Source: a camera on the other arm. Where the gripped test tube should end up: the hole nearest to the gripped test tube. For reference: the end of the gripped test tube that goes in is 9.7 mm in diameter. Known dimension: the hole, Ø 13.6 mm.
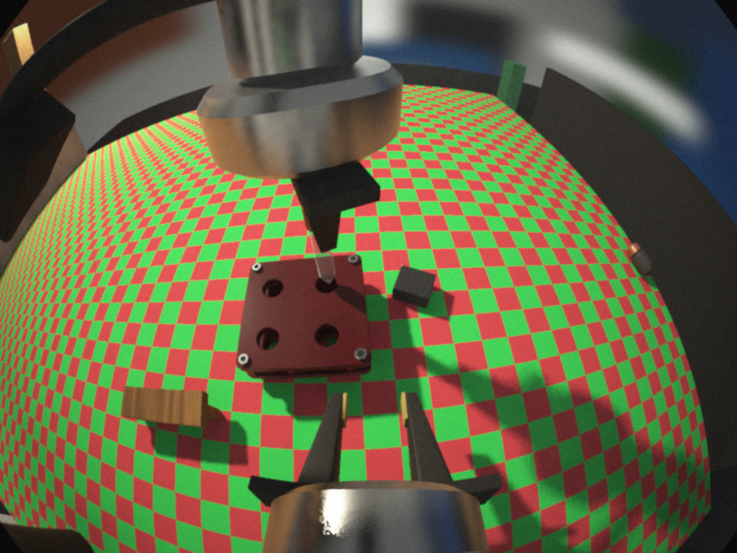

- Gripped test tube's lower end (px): (328,281)
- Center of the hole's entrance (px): (326,283)
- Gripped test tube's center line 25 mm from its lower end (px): (323,255)
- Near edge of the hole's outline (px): (328,292)
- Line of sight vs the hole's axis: 35°
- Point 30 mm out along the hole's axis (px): (319,251)
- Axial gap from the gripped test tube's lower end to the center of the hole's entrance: 1 mm
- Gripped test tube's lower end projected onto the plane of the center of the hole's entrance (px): (329,282)
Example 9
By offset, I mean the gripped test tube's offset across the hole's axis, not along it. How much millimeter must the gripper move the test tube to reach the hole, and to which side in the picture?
2 mm to the left
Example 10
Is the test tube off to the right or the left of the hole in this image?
The right
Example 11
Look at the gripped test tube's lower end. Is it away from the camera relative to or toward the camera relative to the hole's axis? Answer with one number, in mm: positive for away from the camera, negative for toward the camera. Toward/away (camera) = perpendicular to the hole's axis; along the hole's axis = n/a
0
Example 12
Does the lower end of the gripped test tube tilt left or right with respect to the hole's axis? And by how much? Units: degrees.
0°
